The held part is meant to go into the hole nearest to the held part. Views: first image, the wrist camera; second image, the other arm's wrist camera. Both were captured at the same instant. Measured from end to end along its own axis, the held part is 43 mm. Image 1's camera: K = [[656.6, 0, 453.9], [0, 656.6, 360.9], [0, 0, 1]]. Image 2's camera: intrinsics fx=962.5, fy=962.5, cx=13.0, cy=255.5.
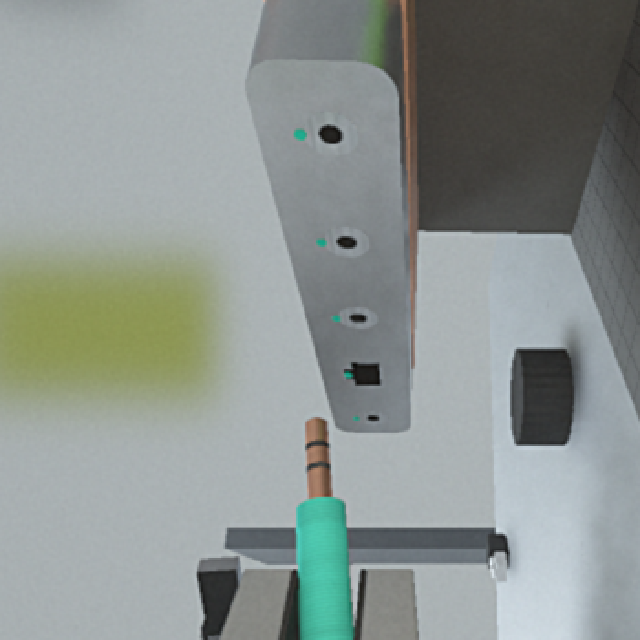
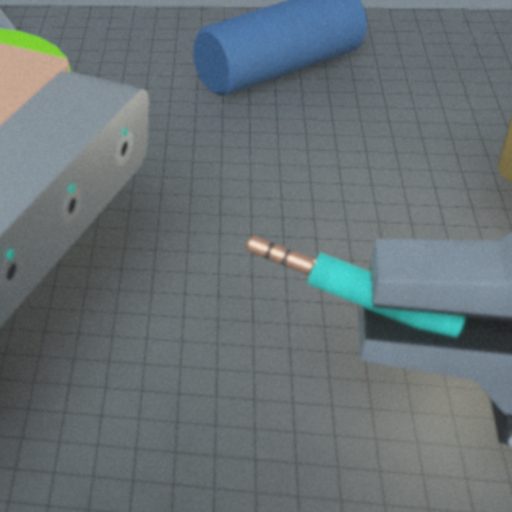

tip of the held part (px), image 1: [316, 421]
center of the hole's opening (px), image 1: [346, 242]
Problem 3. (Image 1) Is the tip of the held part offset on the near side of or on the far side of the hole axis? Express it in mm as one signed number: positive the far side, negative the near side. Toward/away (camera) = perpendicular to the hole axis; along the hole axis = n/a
-4
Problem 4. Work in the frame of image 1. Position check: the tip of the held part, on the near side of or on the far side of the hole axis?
near side
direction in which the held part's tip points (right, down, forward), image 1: [-0.16, -0.82, 0.55]
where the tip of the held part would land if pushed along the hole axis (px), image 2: [80, 191]
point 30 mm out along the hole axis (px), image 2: [196, 244]
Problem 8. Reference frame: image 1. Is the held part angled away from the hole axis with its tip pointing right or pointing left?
left
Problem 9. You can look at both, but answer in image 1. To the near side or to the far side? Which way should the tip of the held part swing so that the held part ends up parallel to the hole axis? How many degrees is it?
near side, 4°
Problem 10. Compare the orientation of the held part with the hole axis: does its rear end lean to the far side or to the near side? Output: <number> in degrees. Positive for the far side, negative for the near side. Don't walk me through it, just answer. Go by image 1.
-4
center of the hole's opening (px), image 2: [72, 205]
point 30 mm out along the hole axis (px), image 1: [333, 379]
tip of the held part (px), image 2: [248, 242]
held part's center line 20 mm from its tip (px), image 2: [342, 279]
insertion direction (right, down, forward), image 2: [-0.84, -0.30, 0.45]
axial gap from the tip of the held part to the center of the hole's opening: 40 mm
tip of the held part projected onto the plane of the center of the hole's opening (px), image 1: [337, 227]
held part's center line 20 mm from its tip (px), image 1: [323, 548]
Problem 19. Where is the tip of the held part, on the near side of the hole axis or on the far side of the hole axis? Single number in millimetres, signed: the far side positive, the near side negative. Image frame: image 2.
2
